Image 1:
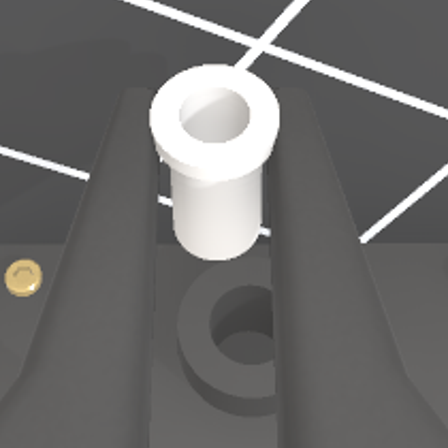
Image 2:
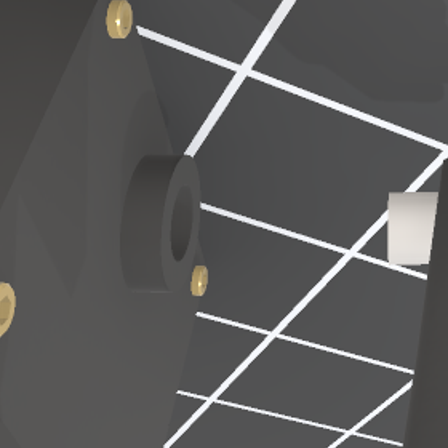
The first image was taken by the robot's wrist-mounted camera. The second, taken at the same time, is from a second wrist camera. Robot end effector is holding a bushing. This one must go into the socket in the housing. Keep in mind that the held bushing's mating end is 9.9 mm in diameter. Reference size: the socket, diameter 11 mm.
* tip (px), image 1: x=217, y=221
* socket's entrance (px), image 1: x=250, y=324
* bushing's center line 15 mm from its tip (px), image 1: x=215, y=137
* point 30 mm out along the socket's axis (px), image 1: x=255, y=196
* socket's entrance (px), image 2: x=182, y=222
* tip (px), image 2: x=389, y=228
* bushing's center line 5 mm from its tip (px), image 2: x=424, y=227
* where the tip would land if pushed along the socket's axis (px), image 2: x=171, y=224
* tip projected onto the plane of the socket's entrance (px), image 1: x=217, y=349
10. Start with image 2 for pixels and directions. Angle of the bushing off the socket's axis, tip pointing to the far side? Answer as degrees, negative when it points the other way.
-1
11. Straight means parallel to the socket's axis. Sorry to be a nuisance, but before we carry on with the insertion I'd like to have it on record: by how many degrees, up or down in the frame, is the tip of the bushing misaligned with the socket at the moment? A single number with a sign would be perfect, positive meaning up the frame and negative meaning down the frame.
-2°
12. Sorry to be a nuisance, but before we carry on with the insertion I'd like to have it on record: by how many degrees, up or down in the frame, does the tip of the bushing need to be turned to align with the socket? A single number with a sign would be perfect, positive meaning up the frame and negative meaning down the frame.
+2°
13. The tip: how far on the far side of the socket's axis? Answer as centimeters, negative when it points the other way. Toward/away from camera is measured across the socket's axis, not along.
-0.55
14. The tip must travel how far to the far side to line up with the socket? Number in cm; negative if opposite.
0.55
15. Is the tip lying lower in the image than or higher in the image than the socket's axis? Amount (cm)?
lower, 0.04 cm
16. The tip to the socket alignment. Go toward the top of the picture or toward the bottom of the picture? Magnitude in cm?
up, 0.04 cm
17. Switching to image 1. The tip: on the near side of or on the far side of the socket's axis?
near side
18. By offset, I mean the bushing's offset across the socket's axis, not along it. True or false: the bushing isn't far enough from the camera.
True
